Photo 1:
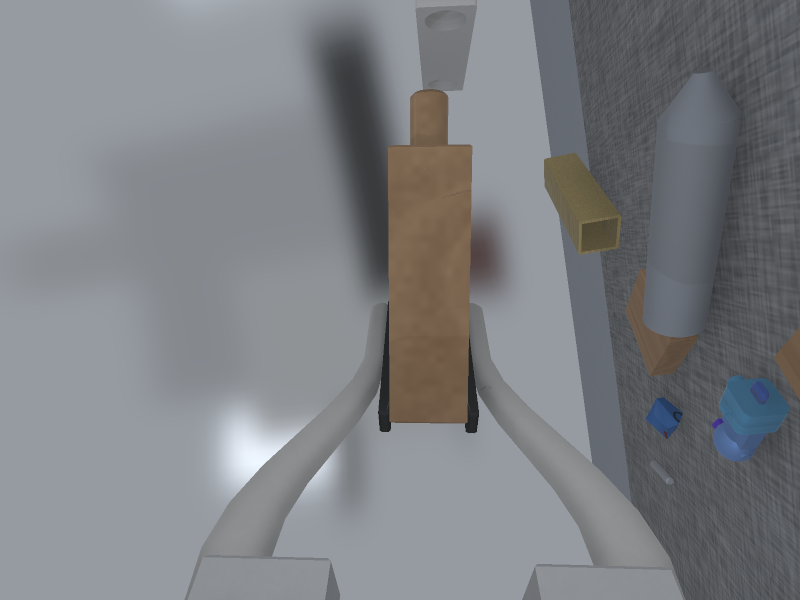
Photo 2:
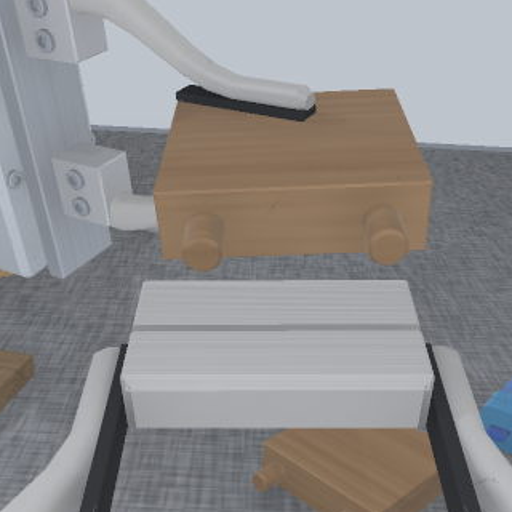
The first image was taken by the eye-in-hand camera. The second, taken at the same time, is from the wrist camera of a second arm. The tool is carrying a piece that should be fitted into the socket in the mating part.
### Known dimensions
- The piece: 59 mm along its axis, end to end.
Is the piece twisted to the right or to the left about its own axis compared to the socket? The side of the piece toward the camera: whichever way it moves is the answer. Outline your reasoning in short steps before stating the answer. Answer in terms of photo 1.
Across its leading end, its midline runs from (412, 117) to (443, 117)
Matched to the socket, that would run from (412, 118) to (443, 117)
So it's rolled about 2° to the right
Answer: right

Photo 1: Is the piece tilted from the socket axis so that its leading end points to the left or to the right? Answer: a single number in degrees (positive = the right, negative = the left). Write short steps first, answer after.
Leading end at (427, 117)
50 mm back along its center line: (426, 343)
If it were straight, that would be at (426, 343)
The difference has a component of 0.0 px to the right
At about 4.32 px/mm, that's 0.0 / 4.32 = 0.0 mm
Its tail end leans asin(0.0 / 50) = 0° that way
Answer: 0

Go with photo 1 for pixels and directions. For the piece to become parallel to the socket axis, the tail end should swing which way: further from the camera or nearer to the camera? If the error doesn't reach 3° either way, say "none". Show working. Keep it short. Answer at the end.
If it were straight, the piece would be seen about 76° from end-on
It's seen about 76° from end-on
Its tail end leans 76 - 76 = 0°
Answer: none

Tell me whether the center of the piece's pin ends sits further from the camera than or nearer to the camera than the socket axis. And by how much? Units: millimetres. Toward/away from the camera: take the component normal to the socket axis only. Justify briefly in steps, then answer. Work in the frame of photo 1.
Photo 1: leading end at (427, 117), socket at (444, 58)
Photo 2: leading end at (294, 253), socket at (274, 306)
Let g be the gap along the axis, d the offset away from photo 1's camera, and s the offset to the right in photo 1
s ≈ -3.4 mm
In photo 1 it looks 11.2 mm out along the axis: 0.94 g + 0.35 d + 0.01 s = 11.2
In photo 2 it looks 3.6 mm across the axis (right is positive): 1.0 d - 0.02 s = 3.6
Solving: g = 10.6 mm, d = 3.5 mm
Answer: further, 3.5 mm

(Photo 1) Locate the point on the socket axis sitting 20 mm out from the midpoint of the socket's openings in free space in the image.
(443, 158)

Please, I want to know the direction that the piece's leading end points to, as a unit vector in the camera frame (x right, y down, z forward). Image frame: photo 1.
[0.00, -0.99, -0.14]

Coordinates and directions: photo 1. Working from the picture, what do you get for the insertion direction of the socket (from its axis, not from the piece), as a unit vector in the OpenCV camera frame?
[0.00, -0.99, -0.14]

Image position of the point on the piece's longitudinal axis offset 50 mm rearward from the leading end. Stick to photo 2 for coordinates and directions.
(287, 137)

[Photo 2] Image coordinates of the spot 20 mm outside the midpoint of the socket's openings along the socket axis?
(273, 242)

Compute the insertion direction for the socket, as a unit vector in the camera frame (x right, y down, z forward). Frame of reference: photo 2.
[-0.01, 0.61, -0.79]

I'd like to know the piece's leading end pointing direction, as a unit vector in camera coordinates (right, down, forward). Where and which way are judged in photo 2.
[-0.01, 0.61, -0.79]

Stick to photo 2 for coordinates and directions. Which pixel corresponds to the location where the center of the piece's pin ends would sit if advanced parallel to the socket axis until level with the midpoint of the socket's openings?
(297, 288)

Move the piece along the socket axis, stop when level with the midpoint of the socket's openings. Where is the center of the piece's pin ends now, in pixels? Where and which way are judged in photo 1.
(427, 65)
